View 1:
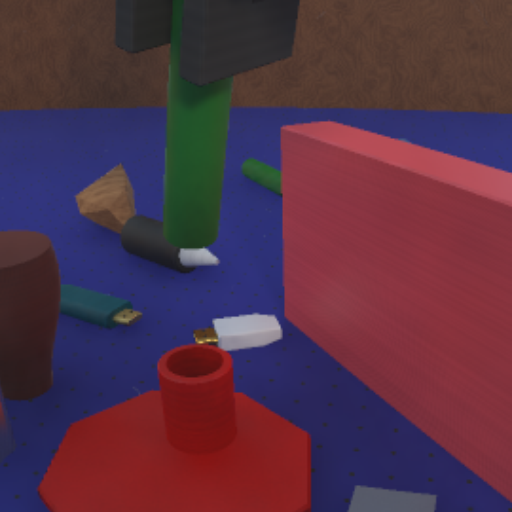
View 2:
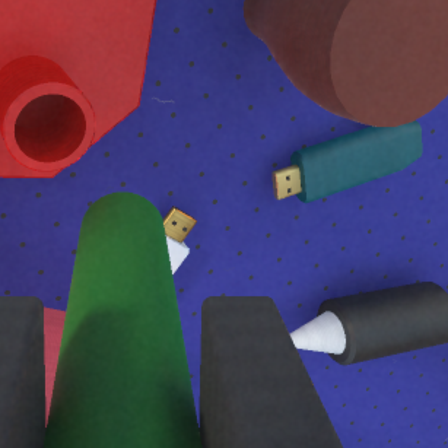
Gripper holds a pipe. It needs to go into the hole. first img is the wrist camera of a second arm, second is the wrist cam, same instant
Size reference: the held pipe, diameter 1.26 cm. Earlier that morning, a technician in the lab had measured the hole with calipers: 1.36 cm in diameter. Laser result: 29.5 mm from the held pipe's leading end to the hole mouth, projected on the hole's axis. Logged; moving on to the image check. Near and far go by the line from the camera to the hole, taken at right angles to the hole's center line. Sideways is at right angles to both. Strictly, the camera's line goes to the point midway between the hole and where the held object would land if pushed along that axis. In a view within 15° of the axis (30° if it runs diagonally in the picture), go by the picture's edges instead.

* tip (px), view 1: (190, 232)
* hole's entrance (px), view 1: (194, 361)
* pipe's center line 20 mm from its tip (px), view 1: (195, 156)
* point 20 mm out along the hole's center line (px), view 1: (187, 284)
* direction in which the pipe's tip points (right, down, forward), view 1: [-0.12, 0.82, 0.56]
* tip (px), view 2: (122, 232)
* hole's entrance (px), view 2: (50, 128)
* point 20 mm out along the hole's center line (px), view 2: (76, 171)
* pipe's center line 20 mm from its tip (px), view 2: (122, 295)
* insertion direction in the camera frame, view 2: [-0.30, -0.30, 0.91]
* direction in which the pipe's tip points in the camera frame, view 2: [0.00, -0.18, 0.98]
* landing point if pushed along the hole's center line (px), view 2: (76, 157)
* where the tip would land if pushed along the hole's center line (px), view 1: (199, 344)
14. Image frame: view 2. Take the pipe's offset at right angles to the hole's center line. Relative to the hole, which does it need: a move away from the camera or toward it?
toward
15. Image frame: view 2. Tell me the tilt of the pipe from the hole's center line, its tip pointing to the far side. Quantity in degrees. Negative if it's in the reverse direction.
15
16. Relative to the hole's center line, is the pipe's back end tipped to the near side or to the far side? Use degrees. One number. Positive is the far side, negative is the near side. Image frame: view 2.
-15
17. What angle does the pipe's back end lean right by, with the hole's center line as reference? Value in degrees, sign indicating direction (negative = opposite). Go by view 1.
6
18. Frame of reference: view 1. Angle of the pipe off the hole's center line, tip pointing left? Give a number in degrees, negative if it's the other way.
6
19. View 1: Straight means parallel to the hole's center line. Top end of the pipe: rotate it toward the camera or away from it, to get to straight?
Away
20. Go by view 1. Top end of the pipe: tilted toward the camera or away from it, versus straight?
Toward
